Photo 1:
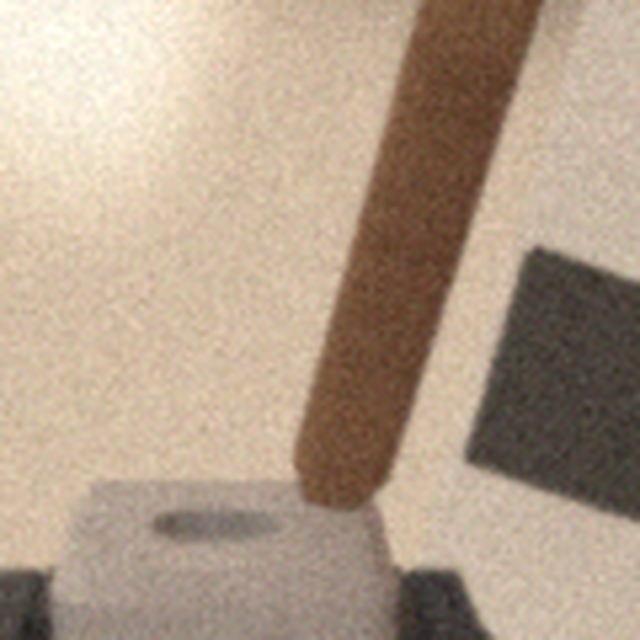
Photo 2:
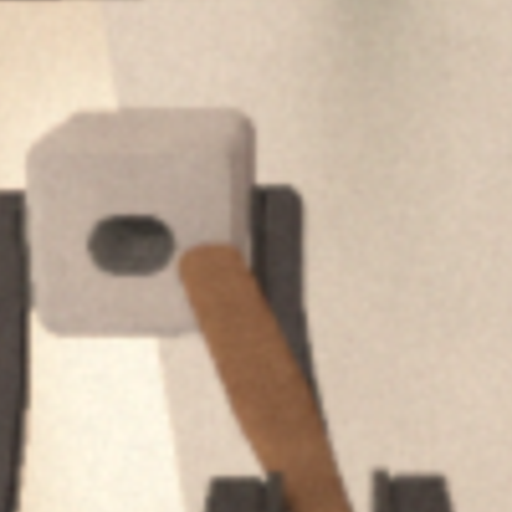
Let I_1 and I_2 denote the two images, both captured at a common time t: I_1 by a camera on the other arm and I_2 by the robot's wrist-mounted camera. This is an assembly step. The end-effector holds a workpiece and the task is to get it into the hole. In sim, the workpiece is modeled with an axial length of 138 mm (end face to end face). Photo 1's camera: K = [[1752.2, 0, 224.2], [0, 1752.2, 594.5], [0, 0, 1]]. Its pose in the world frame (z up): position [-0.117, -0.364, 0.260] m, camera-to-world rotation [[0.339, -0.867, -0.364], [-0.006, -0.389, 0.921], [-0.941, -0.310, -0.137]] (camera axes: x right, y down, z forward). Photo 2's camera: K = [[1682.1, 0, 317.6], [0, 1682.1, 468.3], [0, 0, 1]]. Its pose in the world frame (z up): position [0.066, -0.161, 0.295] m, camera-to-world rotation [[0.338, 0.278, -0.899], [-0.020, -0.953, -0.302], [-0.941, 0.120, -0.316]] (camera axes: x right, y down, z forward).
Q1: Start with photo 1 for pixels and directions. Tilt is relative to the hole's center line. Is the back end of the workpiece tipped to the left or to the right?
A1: right

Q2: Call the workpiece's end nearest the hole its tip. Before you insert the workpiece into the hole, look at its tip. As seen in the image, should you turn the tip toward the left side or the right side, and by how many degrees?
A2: The right side, 13 degrees

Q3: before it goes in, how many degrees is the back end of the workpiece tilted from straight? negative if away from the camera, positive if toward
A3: +11°

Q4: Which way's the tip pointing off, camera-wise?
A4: Away from the camera.
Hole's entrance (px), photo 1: (216, 524)
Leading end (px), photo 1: (330, 500)
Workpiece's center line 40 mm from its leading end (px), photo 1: (450, 103)
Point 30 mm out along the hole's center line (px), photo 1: (215, 216)
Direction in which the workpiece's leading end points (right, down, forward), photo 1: [-0.22, 0.80, 0.55]
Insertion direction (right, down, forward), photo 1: [0.00, 0.92, 0.39]
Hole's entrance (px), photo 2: (131, 245)
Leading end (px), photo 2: (206, 254)
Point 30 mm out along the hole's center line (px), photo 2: (106, 286)
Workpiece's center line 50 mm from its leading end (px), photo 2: (274, 407)
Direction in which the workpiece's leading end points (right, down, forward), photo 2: [-0.22, -0.47, 0.85]
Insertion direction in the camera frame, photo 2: [0.00, -0.30, 0.95]
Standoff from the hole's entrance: 3 mm
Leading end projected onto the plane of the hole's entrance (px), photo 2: (207, 251)
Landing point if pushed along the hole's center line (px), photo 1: (330, 528)

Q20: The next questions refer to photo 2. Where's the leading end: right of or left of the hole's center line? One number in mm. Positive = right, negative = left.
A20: 11

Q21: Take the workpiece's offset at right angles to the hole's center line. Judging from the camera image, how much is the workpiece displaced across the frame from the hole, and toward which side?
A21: 11 mm toward the right
